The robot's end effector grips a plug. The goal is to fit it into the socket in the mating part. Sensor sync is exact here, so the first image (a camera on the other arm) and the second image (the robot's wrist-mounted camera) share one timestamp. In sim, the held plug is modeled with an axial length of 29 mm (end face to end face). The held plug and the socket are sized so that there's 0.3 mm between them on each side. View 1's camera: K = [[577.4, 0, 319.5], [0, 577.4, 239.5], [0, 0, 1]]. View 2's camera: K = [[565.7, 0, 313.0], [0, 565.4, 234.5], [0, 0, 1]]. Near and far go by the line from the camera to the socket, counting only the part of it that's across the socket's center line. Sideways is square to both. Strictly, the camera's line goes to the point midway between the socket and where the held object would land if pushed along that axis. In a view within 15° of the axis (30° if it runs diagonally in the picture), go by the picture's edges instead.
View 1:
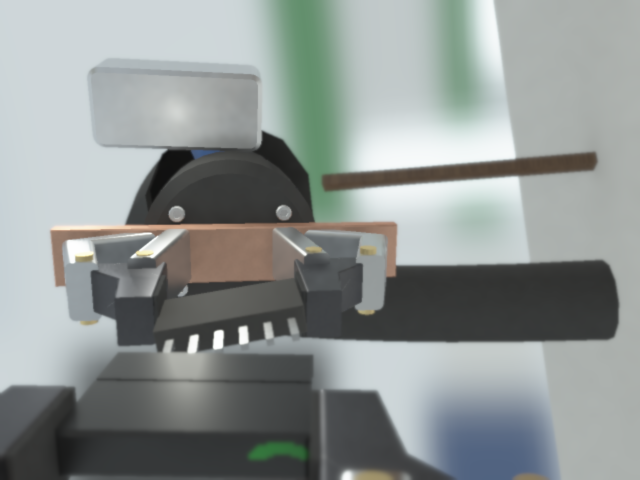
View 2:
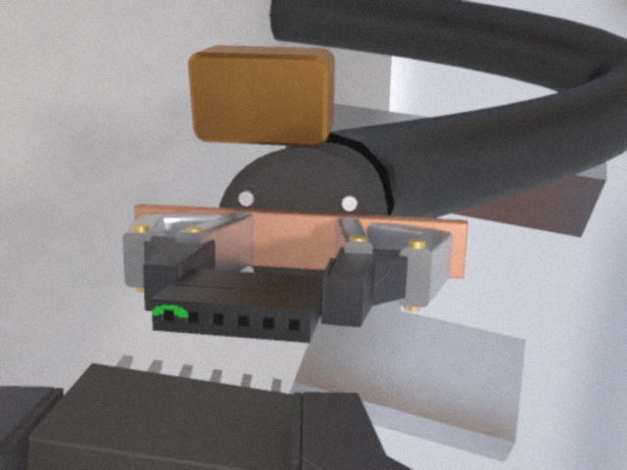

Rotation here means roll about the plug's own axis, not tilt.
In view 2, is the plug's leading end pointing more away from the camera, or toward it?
away

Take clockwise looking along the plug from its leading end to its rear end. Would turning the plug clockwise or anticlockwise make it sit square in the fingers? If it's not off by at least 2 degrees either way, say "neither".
clockwise
